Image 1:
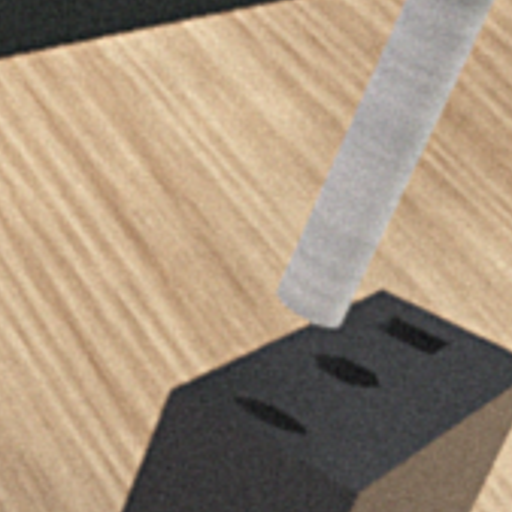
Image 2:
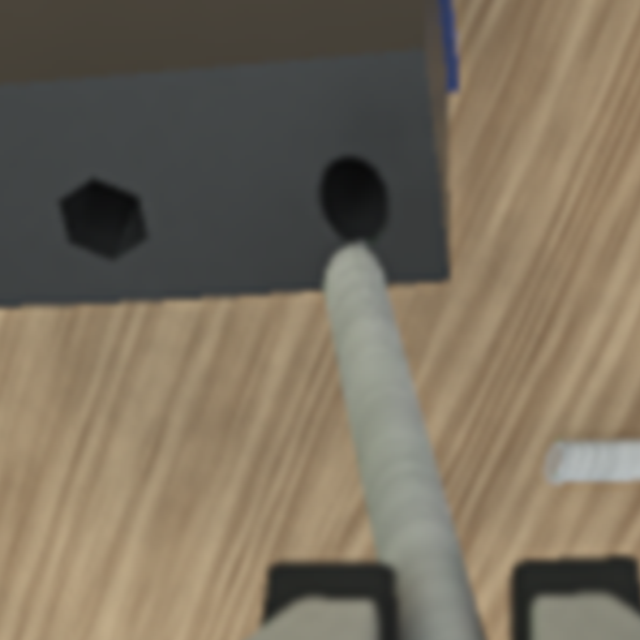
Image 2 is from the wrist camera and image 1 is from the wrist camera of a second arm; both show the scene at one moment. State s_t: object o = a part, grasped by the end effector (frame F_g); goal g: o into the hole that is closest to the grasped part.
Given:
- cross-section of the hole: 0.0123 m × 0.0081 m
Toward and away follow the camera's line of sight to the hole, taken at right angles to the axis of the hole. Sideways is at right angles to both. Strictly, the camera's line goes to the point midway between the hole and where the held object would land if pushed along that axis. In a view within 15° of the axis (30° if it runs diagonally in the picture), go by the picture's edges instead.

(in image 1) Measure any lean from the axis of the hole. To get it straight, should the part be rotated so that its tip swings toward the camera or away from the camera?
Toward the camera
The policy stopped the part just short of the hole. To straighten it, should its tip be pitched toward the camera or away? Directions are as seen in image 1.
Its tip should be pitched toward the camera.
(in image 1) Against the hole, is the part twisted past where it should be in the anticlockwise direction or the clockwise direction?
clockwise
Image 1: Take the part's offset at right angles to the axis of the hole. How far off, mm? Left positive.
1 mm
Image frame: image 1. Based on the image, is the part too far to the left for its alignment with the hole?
Yes
